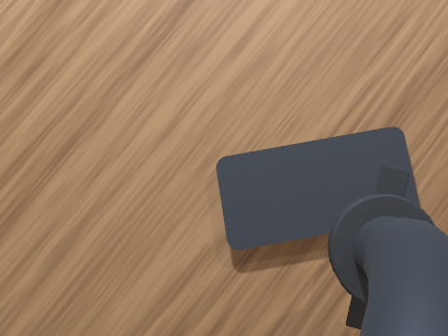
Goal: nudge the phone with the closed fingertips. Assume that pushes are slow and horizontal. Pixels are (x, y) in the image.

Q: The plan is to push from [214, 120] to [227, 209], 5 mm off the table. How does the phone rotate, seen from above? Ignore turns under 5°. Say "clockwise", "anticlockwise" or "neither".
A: anticlockwise

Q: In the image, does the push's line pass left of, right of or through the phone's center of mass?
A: Left of it

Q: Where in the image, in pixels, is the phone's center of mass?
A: [317, 187]

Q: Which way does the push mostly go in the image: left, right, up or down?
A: down
